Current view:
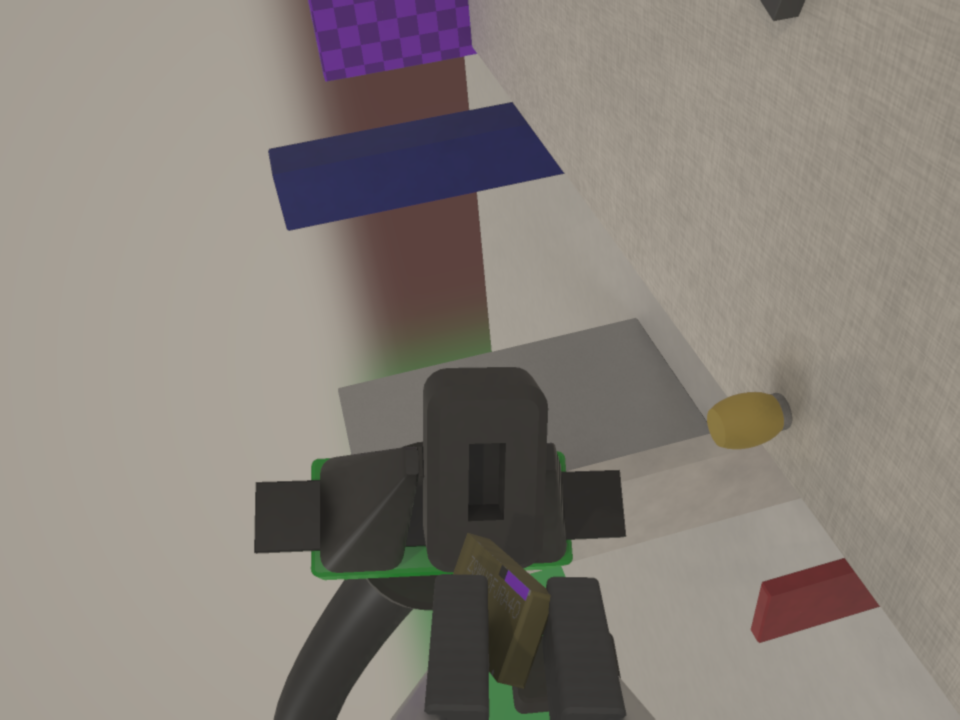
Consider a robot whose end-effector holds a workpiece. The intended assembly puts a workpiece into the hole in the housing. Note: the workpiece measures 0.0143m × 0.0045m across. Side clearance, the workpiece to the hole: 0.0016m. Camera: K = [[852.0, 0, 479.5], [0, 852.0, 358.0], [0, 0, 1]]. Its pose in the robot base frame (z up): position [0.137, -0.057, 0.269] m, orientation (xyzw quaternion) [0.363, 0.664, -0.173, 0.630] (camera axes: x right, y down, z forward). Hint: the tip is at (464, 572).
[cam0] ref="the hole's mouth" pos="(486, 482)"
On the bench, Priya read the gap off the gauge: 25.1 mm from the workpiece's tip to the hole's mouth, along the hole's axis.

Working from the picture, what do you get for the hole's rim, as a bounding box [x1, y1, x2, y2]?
[467, 442, 506, 521]
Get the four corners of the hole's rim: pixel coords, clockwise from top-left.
(469, 443), (506, 442), (503, 519), (467, 521)
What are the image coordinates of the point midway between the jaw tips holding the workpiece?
(515, 611)
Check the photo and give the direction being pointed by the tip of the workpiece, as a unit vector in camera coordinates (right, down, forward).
[-0.31, -0.08, 0.95]
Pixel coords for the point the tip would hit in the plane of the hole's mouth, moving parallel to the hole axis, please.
(451, 512)
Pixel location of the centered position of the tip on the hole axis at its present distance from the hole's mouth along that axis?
(505, 537)
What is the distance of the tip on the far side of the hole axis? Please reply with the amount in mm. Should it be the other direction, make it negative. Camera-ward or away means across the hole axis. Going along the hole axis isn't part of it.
+4
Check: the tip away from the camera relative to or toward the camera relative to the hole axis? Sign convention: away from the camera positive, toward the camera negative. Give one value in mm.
+4
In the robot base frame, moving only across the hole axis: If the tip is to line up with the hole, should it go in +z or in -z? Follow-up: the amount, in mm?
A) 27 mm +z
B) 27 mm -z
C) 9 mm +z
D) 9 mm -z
D
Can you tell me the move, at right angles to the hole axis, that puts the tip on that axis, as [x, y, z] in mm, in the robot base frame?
[-4.7, -1.9, -8.5]
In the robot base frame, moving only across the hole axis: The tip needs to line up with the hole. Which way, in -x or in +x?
-x
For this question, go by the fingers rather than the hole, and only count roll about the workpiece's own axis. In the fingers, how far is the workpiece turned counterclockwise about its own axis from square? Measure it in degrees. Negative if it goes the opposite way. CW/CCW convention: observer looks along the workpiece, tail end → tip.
-19
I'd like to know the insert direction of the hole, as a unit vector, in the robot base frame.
[0.50, -0.87, -0.08]
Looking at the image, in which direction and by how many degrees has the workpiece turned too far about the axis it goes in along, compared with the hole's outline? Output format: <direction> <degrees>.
clockwise 22
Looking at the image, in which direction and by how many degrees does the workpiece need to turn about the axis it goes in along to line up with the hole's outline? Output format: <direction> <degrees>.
counterclockwise 22
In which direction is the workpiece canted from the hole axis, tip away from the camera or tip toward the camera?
Away
